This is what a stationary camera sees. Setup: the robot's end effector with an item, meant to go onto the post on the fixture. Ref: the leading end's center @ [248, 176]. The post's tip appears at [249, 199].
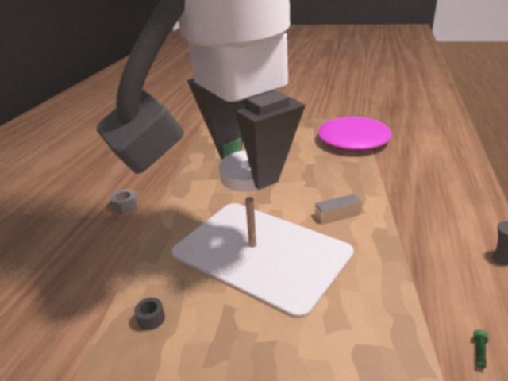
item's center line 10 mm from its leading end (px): [247, 165]
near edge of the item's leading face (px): [249, 192]
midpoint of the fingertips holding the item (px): [248, 170]
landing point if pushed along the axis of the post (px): [250, 199]
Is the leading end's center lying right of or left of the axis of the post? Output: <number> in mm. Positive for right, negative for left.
0.7
